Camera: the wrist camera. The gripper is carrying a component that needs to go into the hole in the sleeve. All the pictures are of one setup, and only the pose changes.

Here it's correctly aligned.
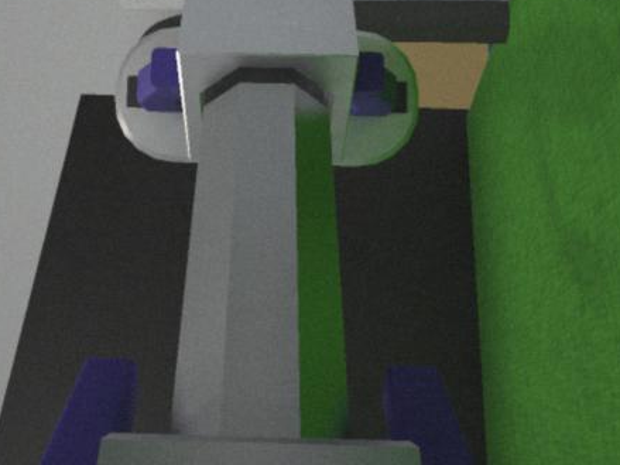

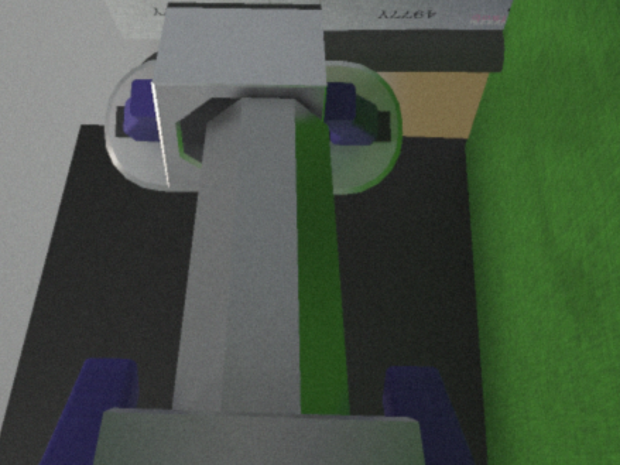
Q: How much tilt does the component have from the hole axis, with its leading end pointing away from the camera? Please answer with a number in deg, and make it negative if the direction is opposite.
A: +4
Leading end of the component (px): (267, 142)

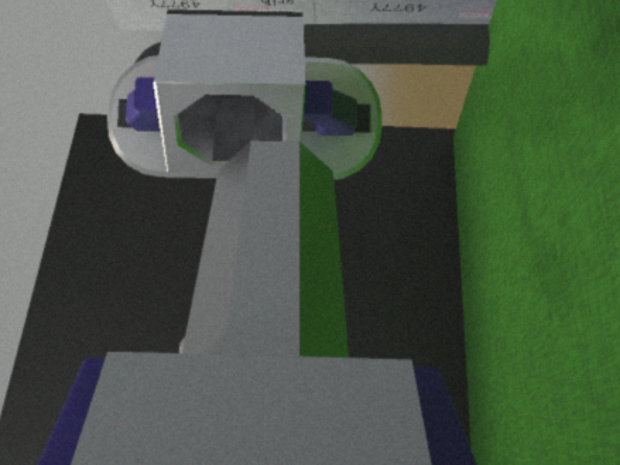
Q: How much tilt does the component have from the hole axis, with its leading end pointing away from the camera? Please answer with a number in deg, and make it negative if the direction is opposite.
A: +21
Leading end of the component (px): (275, 190)

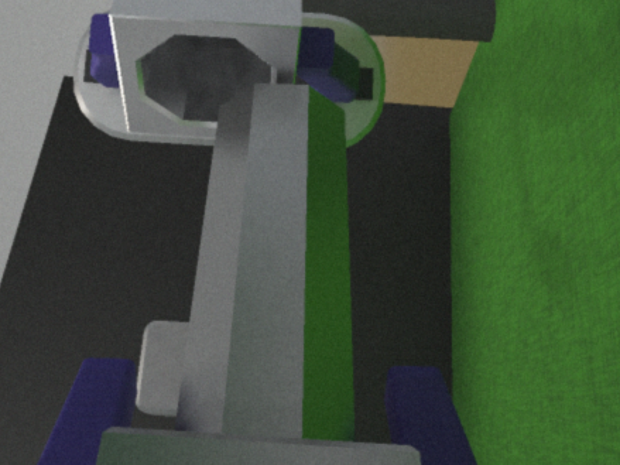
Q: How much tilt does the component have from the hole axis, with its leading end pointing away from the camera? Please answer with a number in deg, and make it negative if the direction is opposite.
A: +1
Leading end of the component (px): (282, 125)
